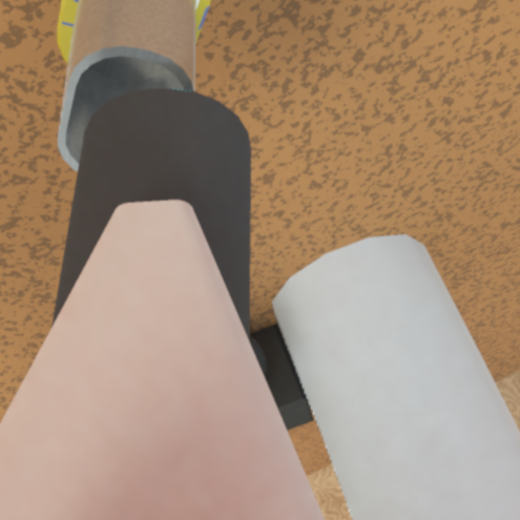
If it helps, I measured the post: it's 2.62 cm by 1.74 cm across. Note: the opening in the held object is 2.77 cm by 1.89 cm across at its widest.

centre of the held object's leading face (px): (169, 175)
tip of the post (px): (123, 122)
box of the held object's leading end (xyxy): [84, 86, 250, 245]
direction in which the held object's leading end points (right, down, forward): [0.06, -0.85, 0.52]
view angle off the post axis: 44 deg
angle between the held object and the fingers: 3 deg
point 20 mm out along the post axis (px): (114, 232)
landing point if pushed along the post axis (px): (171, 131)
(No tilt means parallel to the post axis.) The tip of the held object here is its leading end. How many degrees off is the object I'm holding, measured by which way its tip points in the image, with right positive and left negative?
2°
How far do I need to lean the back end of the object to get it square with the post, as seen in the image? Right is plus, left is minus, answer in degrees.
2°
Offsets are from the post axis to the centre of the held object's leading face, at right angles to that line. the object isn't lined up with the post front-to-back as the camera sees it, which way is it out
back, away from the camera
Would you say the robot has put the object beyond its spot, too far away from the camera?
Yes
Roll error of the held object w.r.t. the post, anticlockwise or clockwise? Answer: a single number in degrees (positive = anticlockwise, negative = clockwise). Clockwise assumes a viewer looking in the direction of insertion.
+18
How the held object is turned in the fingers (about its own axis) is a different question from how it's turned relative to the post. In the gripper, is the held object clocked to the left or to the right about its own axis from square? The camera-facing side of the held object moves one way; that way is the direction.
right
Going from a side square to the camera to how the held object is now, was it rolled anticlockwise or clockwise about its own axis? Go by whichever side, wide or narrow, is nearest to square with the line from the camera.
anticlockwise
